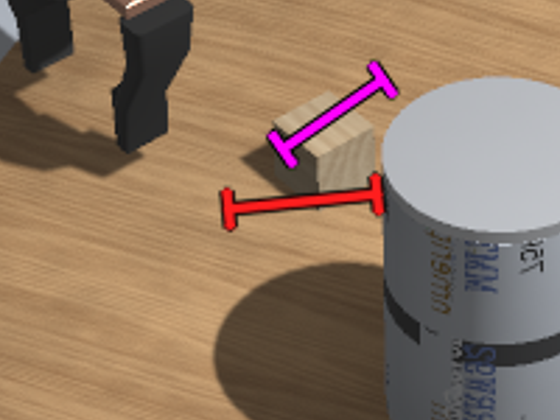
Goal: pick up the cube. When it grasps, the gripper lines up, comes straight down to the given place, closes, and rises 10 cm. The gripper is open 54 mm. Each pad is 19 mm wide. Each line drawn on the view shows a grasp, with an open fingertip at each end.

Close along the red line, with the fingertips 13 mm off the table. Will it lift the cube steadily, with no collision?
No
